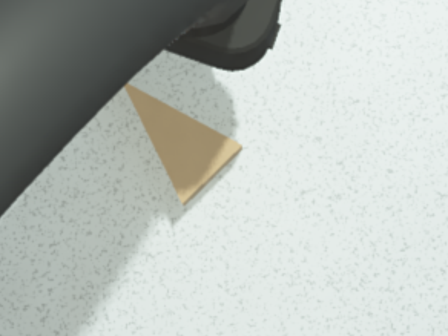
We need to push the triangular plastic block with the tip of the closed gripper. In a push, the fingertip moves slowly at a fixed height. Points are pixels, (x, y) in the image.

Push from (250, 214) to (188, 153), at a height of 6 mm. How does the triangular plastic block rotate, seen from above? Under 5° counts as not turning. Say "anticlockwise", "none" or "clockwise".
none
